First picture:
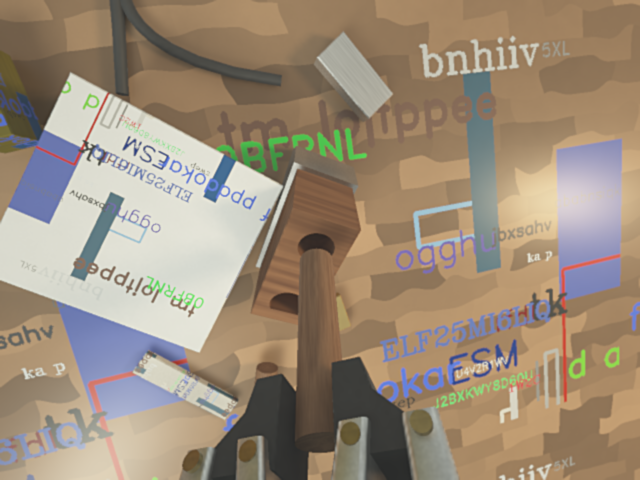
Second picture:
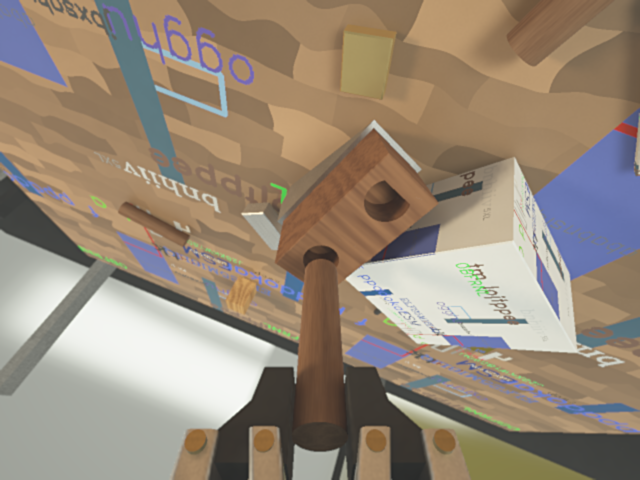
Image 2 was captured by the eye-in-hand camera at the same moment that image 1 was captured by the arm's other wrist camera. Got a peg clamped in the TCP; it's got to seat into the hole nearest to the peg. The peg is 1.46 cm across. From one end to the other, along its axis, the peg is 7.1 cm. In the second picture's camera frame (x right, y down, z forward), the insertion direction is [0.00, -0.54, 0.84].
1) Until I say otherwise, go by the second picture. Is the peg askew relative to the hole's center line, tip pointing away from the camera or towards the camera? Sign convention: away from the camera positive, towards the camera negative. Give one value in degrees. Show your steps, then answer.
Tip at (321, 272)
50 mm back along its center line: (320, 367)
If it were straight, that would be at (320, 371)
The difference has a component of 3.8 px towards the camera
At about 1.94 px/mm, that's 3.8 / 1.94 = 2.0 mm
Its tail end leans asin(2.0 / 50) = 2° that way, so its tip points away from the camera
Answer: 2
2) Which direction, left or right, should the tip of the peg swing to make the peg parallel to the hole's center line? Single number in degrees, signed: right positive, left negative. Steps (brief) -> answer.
Tip at (321, 272)
50 mm back along its center line: (320, 367)
If it were straight, that would be at (320, 371)
The difference has a component of 0.7 px left
At about 3.16 px/mm, that's 0.7 / 3.16 = 0.2 mm
Its tail end leans asin(0.2 / 50) = 0° that way
Answer: 0
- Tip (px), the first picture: (316, 261)
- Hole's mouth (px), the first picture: (316, 248)
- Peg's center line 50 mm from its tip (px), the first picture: (319, 368)
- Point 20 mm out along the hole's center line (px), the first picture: (316, 278)
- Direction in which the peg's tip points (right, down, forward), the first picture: [-0.03, -0.62, 0.78]
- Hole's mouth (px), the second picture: (320, 260)
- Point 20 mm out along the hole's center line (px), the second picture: (320, 288)
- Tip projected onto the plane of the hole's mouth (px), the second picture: (321, 260)
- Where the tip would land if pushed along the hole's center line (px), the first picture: (316, 248)
